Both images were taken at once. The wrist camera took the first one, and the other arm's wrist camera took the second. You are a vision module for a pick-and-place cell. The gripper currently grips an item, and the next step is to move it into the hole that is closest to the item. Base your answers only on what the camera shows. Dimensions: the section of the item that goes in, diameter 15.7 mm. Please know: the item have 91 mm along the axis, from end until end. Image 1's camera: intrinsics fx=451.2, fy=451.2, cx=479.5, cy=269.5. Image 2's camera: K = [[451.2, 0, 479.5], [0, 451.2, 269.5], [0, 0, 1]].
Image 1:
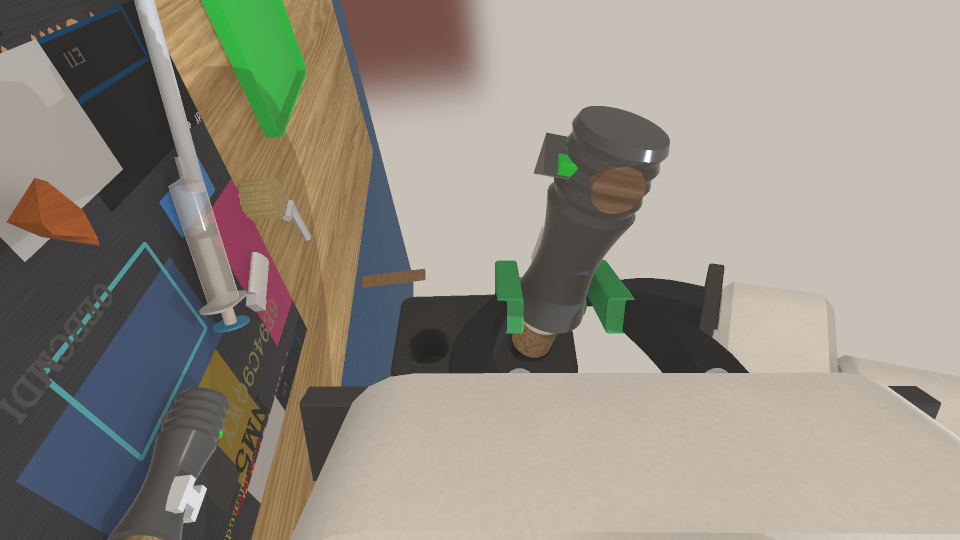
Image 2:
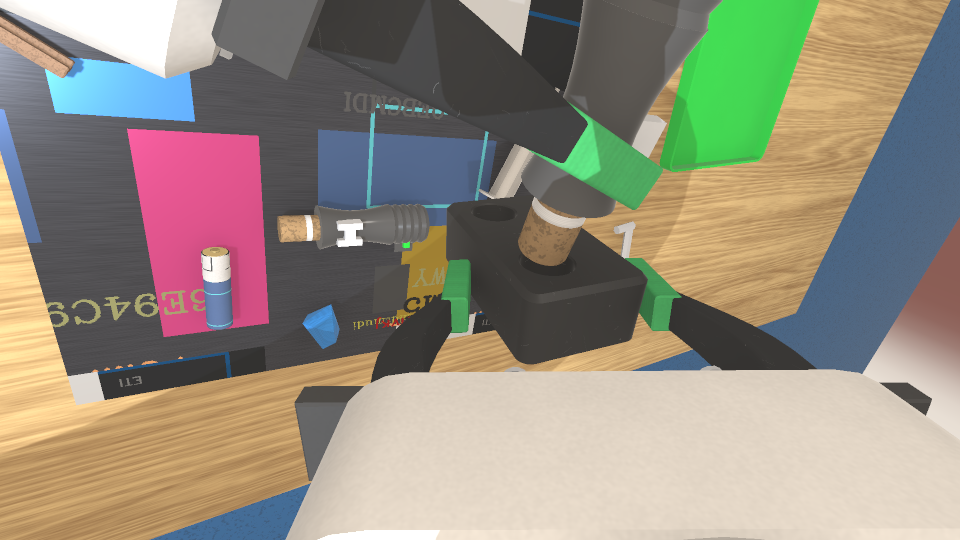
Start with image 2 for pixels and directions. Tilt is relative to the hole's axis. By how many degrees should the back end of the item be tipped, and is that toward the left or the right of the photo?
13°, toward the left.
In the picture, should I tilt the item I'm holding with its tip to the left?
No
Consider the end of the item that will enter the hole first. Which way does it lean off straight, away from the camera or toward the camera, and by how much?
Away from the camera, 9°
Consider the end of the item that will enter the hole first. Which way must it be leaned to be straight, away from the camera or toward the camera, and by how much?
Toward the camera, 9°
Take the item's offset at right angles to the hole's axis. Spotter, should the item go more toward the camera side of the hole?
No
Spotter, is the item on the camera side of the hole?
Yes
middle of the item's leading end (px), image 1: (530, 341)
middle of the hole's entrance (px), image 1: (529, 342)
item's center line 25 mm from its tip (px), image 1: (549, 298)
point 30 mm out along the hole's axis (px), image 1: (531, 296)
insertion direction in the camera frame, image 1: [0.06, 0.67, 0.74]
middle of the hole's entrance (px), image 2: (547, 261)
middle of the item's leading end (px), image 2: (542, 249)
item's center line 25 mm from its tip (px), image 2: (572, 179)
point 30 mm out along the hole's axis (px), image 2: (560, 167)
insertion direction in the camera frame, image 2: [-0.05, 0.87, 0.49]
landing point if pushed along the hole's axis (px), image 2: (540, 262)
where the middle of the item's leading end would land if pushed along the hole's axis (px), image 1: (530, 348)
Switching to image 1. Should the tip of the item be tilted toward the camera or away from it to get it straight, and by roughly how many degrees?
Away from the camera, 7°
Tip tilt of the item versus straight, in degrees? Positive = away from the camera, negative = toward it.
-7°
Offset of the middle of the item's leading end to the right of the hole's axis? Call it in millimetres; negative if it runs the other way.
0.3
